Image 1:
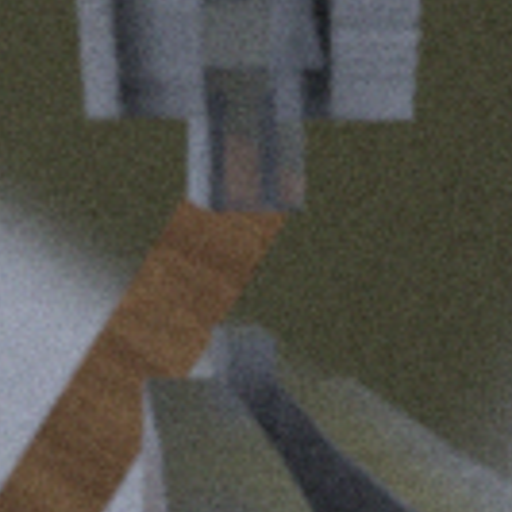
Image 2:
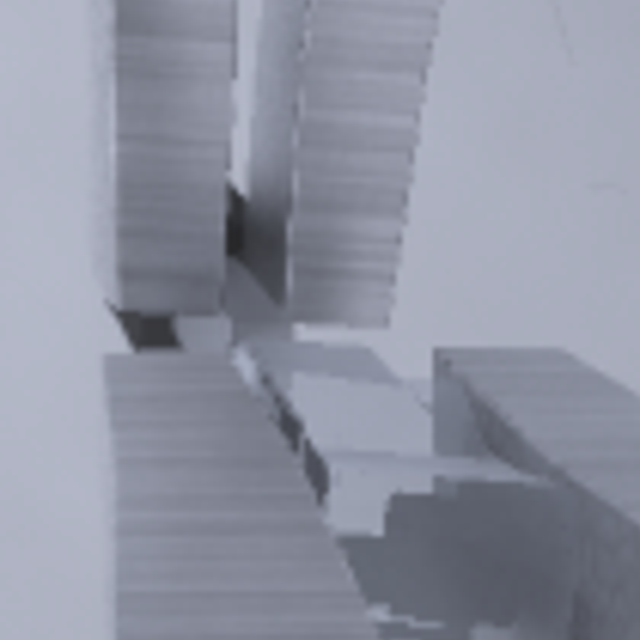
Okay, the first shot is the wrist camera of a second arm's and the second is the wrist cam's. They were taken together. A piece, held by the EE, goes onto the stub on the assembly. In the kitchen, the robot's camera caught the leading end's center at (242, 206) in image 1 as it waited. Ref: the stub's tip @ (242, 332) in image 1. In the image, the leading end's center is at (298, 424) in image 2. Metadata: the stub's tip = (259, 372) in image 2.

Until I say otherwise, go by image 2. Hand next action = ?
It's lined up and straight, so slide it straight on.

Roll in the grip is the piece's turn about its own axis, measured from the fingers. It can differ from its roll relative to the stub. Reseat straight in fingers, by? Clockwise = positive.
-5°

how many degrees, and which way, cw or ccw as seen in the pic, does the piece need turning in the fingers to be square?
5° ccw
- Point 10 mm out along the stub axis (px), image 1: (242, 249)
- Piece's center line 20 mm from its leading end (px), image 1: (242, 42)
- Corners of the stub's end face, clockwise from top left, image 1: (212, 325), (257, 326), (274, 338), (226, 338)
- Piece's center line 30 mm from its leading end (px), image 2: (403, 568)
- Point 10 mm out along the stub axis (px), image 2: (284, 406)
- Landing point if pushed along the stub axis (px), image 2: (260, 370)
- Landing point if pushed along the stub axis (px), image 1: (243, 332)
